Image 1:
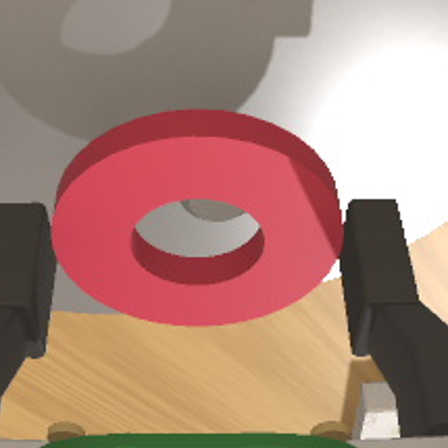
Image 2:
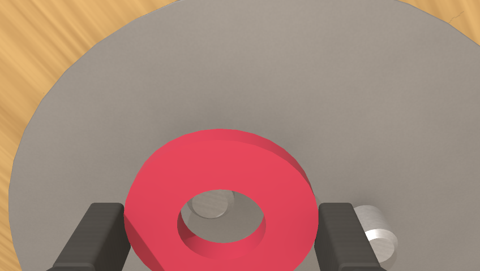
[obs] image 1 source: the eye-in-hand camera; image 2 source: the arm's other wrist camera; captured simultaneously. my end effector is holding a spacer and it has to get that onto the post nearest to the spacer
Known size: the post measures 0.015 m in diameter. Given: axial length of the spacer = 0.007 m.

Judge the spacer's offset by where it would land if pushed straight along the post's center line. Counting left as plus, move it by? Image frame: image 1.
-4.0 mm
